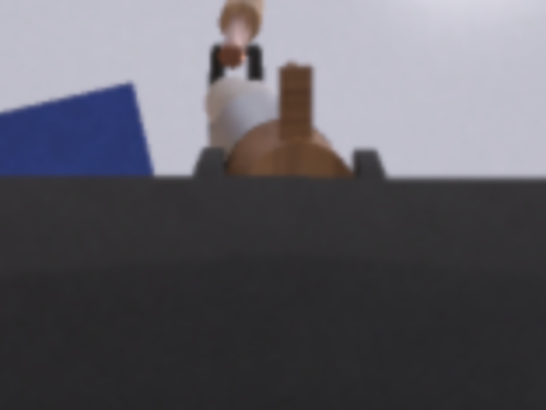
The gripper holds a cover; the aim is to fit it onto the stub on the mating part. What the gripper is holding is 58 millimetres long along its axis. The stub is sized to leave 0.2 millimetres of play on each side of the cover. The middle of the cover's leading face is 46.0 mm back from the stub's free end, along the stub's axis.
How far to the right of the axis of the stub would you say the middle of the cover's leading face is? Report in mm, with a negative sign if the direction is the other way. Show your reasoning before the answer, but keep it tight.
Leading end at (232, 103), stub at (232, 56)
Gap along the axis ≈ 46.0 mm
Pushed straight on, it lands at (242, 56)
Its miss has a component of 9.9 px to the right
Scale that way ≈ 5.26 px/mm
Offset = 9.9 / 5.26 = 1.9 mm
So: 1.9
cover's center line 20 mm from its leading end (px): (251, 131)
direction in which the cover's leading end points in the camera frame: [-0.18, -0.15, 0.97]
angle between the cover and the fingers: 10°
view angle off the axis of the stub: 10°
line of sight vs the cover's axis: 14°
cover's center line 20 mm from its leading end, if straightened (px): (226, 130)
